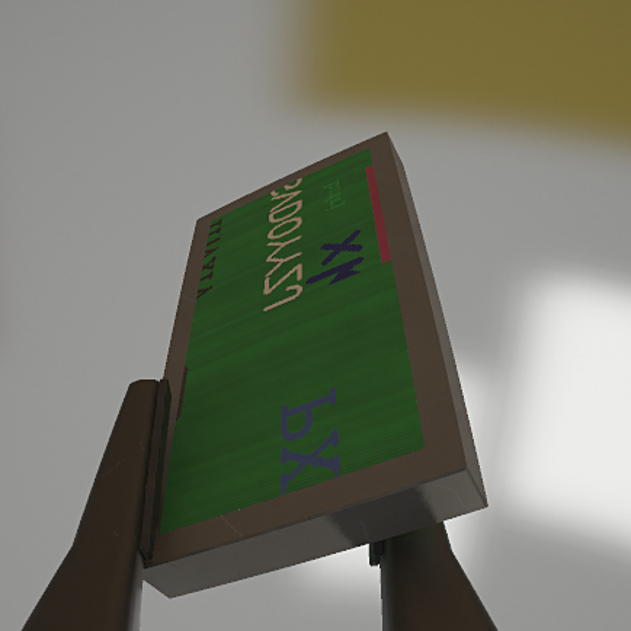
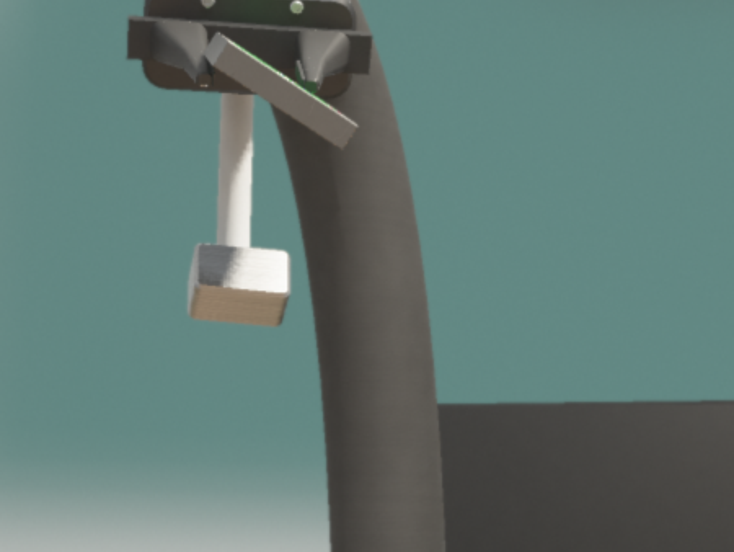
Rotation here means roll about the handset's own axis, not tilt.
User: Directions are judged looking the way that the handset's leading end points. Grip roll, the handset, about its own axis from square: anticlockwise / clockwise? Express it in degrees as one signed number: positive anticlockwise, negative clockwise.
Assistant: 30

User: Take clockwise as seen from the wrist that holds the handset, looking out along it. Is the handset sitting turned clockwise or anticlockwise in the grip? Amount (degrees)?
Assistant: 30 degrees anticlockwise

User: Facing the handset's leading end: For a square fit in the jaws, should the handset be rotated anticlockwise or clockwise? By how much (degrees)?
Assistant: 30 degrees anticlockwise
